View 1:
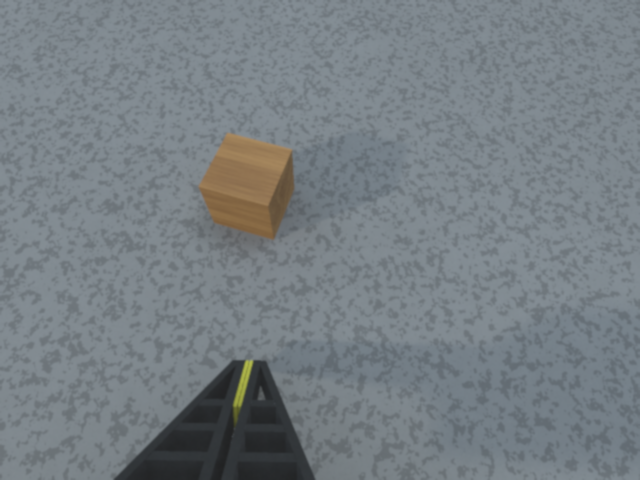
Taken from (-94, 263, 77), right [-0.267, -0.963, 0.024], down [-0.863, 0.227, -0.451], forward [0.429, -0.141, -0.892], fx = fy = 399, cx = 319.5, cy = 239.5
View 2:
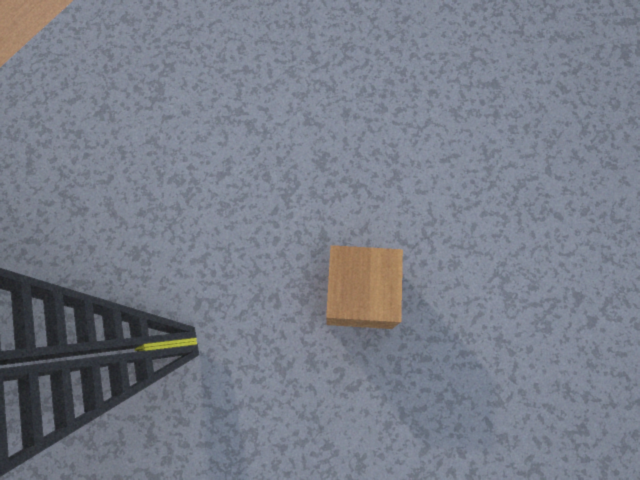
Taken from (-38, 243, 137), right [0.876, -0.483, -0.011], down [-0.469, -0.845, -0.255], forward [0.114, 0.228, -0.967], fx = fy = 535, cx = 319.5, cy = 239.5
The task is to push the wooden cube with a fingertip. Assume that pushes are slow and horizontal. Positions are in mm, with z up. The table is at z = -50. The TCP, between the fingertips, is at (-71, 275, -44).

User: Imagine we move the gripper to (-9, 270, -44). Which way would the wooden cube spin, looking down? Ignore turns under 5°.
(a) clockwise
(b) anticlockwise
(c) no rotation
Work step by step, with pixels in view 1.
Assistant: The push goes from (249, 370) to (229, 191).
In view 1, it goes mostly up.
The center of mass is at (251, 187). Projected to the push's height, it's at (253, 196).
The push's line passes left of the center of mass.
Pushing up, left of the center of mass, turns it clockwise.
Answer: a

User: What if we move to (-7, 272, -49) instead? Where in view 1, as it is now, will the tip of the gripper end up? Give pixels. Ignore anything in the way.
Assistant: (225, 196)

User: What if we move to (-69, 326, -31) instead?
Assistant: (34, 408)

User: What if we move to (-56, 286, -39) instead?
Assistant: (200, 323)
